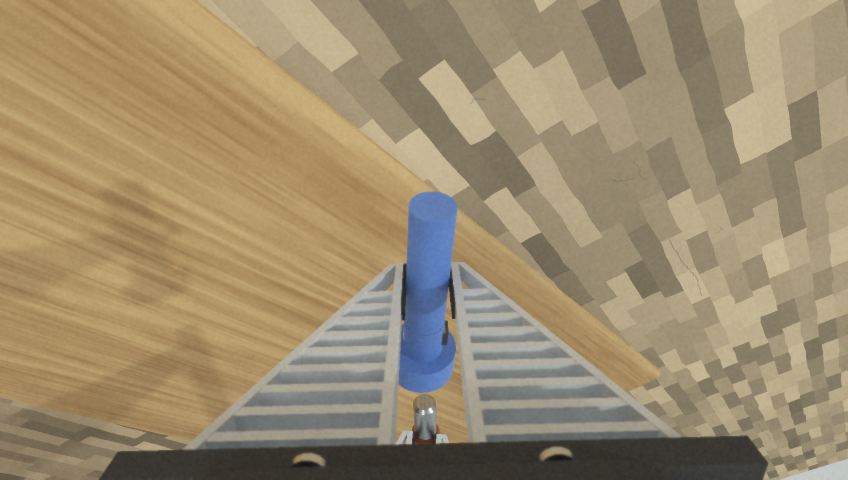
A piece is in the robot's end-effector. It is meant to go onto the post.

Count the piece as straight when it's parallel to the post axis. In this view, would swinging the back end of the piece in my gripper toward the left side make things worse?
No

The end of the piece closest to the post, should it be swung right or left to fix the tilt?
It should be swung right.

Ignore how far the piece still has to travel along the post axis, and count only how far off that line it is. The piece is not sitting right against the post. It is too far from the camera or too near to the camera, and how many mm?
Too near to the camera, by 4.1 mm.

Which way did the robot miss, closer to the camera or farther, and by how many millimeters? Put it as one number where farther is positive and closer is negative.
-4.1 mm
